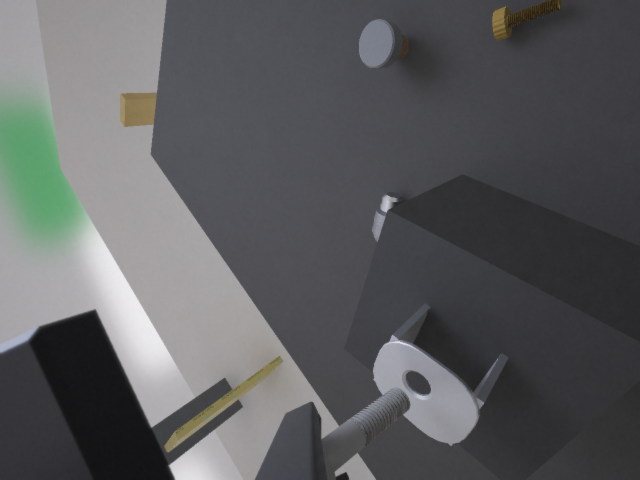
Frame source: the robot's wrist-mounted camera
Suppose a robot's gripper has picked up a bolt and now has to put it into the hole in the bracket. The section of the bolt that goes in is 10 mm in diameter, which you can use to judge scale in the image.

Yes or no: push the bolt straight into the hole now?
No. Tilt the bolt's rear end 9° right and 7° farther from the camera, pivoting on its tip. Shift the bolt 0.15 cm right and 0.18 cm closer to the camera. Then slide it straight in.
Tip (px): (400, 399)
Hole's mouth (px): (416, 384)
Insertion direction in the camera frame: [0.67, -0.31, 0.67]
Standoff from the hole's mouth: 0.98 cm
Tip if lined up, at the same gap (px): (405, 399)
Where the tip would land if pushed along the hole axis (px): (412, 384)
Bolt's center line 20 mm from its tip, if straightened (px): (371, 434)
